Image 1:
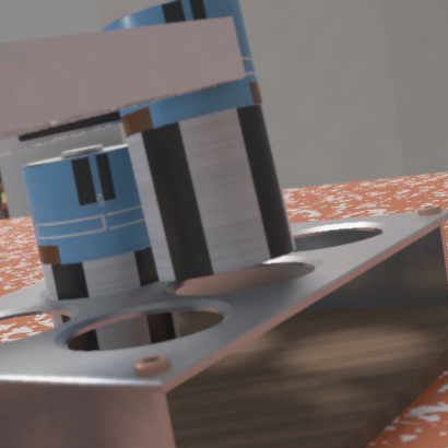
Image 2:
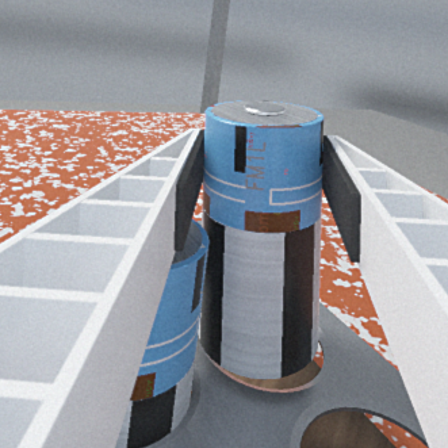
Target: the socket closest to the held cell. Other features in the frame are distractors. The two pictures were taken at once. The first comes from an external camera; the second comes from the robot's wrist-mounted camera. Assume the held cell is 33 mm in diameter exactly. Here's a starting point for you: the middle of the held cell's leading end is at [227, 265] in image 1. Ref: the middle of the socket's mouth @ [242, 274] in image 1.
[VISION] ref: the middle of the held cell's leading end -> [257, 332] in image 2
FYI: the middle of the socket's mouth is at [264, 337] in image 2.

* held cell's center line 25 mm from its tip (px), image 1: [203, 163]
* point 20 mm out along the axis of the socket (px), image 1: [228, 192]
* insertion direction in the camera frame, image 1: [0.19, 0.97, 0.14]
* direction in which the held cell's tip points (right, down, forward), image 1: [0.24, 0.97, 0.06]
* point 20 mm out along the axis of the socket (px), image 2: [272, 265]
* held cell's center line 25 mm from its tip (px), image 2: [260, 241]
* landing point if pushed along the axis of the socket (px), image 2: [256, 342]
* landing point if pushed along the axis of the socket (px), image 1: [228, 276]

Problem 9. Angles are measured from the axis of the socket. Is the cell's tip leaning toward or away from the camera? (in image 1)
It's leaning toward the camera.

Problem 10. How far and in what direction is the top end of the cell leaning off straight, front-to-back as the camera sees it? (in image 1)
4° away from the camera

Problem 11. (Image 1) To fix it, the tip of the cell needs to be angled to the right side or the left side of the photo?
It needs to be angled to the left side.

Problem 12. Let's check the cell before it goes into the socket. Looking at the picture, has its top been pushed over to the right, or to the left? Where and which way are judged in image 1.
Left

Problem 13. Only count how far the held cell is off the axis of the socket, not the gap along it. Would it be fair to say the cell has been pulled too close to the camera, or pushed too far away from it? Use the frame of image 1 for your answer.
pushed

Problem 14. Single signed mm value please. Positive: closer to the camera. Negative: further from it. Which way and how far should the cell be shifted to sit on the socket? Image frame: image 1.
0.9

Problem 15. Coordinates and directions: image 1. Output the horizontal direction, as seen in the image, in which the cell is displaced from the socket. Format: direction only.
left

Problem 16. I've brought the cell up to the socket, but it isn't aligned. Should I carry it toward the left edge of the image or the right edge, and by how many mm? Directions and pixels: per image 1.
The right edge, 3.3 mm
